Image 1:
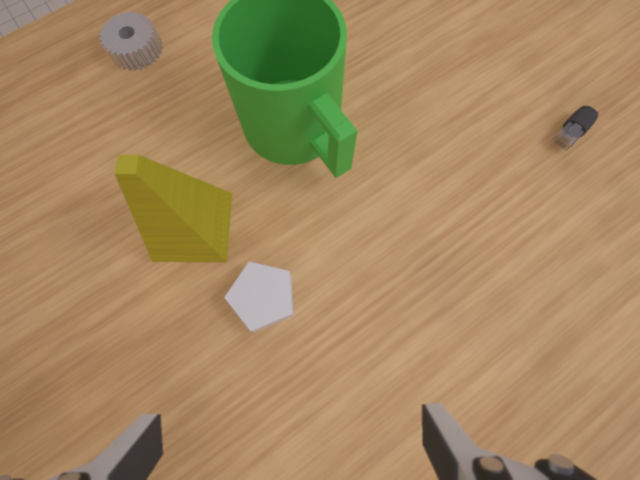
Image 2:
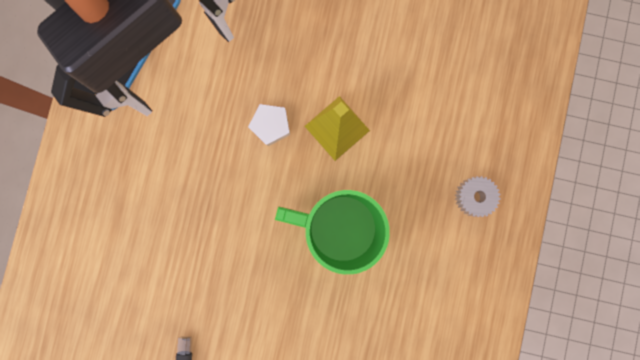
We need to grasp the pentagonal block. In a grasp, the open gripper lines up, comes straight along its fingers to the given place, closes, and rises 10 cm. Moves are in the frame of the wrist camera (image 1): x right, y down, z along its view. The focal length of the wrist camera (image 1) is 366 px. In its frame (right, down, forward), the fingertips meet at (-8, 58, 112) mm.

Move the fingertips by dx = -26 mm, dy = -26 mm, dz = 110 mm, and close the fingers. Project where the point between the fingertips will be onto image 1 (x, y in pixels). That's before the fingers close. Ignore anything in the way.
(263, 292)

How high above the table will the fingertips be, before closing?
5 mm

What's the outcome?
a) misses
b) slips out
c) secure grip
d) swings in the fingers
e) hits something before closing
c
